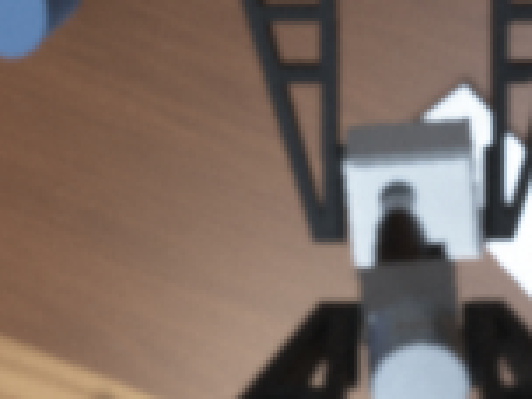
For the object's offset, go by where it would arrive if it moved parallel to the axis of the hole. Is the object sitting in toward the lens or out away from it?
in

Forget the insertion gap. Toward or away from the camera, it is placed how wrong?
Too much toward the camera

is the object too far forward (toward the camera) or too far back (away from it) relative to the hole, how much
too far forward, 1.8 mm

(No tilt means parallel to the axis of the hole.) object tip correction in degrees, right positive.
3

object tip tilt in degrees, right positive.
-3
